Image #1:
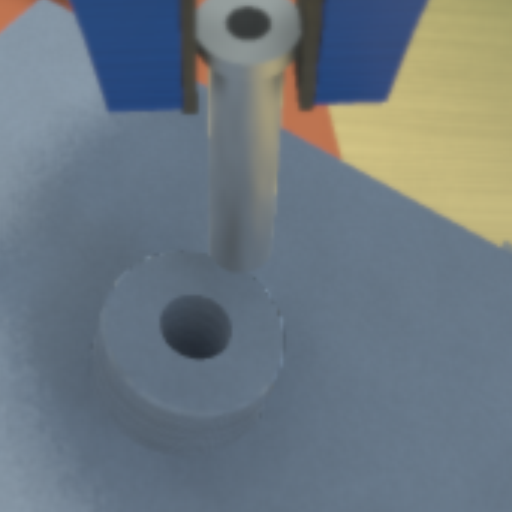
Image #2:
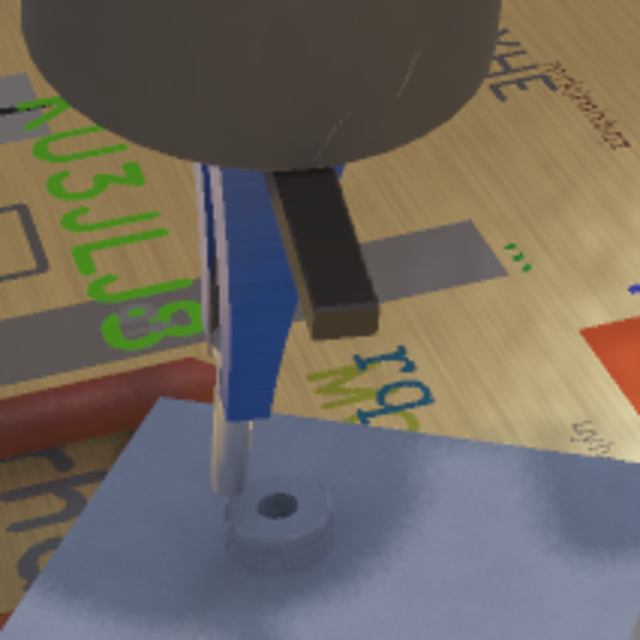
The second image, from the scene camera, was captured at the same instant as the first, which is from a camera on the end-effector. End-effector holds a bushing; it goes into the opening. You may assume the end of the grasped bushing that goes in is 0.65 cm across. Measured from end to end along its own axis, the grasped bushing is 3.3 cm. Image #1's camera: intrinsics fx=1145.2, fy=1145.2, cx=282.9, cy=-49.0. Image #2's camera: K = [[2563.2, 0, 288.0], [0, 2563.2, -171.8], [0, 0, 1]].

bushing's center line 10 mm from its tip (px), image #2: (231, 440)
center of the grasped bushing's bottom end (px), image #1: (240, 244)
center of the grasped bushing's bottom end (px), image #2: (228, 482)
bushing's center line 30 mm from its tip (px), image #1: (247, 49)
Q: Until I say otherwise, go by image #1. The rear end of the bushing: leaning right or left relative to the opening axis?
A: left
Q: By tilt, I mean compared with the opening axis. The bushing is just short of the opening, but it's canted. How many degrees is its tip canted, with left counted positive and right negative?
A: -10°
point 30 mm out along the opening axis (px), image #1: (274, 114)
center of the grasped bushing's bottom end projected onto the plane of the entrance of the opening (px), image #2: (230, 500)
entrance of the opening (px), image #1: (196, 326)
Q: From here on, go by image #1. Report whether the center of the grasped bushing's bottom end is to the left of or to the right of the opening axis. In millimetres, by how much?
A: right, 1.3 mm
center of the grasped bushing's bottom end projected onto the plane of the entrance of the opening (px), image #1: (232, 266)
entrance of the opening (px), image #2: (277, 506)
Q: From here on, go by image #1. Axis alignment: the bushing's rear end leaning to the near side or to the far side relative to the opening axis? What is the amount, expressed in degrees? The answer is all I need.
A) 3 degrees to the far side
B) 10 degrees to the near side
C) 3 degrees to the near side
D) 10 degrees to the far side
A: B
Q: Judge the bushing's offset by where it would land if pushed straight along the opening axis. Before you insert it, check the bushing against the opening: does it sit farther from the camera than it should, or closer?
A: Farther
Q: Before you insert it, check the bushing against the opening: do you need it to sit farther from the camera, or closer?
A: Closer
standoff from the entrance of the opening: 3.6 mm
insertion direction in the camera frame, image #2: [0.08, 0.93, 0.36]
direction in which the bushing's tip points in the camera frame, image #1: [-0.04, 0.72, 0.69]
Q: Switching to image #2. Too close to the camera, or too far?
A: Too far.
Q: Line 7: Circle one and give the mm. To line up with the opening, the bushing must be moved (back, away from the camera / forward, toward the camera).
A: Forward, toward the camera, 3.2 mm
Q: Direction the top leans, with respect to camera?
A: Toward the camera.
